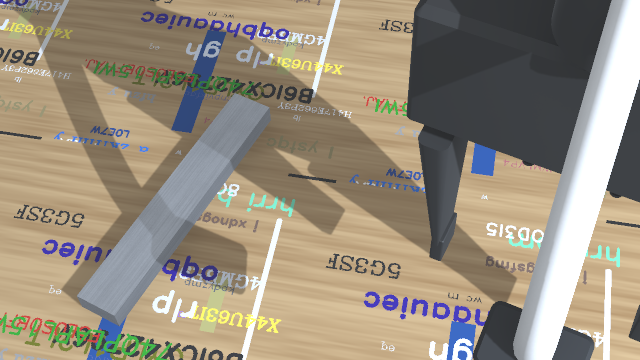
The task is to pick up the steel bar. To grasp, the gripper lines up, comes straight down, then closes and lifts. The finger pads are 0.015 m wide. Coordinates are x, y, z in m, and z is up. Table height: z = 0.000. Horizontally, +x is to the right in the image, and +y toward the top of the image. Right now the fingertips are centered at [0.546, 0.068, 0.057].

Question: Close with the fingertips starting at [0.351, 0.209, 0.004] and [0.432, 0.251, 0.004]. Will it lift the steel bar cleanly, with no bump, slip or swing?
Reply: No.
